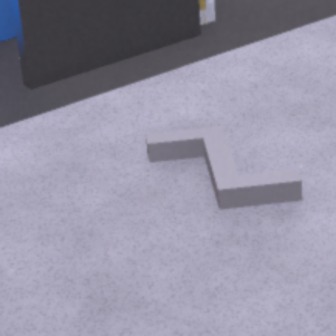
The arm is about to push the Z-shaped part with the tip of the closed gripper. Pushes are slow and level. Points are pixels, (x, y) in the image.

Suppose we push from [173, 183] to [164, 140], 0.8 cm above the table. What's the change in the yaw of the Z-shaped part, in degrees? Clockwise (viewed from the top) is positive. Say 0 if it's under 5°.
13
